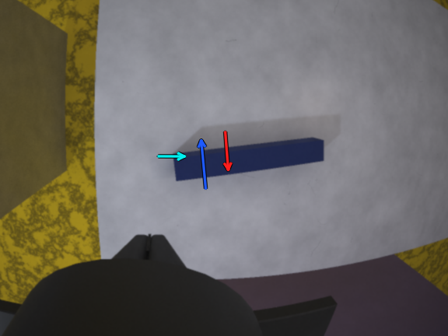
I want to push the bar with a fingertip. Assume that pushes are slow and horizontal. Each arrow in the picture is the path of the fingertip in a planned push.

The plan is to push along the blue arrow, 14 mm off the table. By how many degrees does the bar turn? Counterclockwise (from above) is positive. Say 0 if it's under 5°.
-25

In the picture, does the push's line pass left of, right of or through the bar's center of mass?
Left of it

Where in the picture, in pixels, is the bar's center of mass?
(252, 157)

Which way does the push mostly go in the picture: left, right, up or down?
up

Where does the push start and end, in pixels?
From (205, 188) to (201, 140)
